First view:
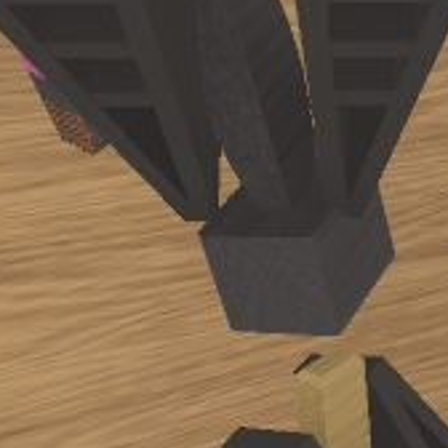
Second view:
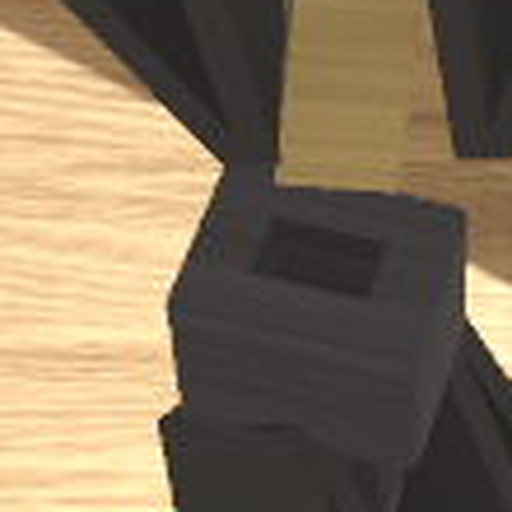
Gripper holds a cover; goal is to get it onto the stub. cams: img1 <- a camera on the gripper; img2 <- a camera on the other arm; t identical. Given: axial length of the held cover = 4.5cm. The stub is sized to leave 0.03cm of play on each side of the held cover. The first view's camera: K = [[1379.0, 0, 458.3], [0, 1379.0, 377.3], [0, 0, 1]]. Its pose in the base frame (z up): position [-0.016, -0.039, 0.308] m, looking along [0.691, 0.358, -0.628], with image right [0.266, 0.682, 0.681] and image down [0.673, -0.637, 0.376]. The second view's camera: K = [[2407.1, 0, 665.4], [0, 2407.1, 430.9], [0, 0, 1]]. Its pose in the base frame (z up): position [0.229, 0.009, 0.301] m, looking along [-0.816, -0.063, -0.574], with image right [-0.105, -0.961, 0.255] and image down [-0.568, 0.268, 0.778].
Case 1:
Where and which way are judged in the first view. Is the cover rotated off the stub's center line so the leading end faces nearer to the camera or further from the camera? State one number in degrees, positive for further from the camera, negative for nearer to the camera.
0
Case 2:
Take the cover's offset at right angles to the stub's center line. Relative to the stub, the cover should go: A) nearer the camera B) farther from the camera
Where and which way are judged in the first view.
A
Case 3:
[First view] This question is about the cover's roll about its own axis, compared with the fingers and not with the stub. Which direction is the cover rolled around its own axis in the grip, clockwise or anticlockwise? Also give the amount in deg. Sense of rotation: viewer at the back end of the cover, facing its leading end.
clockwise, 22°
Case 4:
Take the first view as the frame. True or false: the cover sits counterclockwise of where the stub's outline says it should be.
True.
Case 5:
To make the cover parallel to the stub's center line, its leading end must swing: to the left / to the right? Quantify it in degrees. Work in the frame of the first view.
left, 9°
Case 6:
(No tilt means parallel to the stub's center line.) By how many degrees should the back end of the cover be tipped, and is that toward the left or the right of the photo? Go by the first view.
9°, toward the right.
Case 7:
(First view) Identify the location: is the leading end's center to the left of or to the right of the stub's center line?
left
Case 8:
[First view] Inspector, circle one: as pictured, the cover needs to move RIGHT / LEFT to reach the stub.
Right
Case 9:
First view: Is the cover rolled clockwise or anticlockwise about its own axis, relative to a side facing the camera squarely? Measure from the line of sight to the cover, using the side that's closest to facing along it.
clockwise
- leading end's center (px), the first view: [315, 292]
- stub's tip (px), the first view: [328, 361]
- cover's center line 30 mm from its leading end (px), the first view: [251, 73]
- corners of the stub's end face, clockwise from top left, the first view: [303, 369], [336, 347], [353, 354], [320, 376]
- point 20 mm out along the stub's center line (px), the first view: [315, 225]
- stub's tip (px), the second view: [334, 173]
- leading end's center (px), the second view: [319, 257]
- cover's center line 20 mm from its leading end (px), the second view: [328, 408]
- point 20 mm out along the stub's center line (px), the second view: [310, 360]
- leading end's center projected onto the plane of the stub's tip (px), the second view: [331, 160]
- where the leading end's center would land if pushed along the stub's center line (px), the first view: [321, 357]
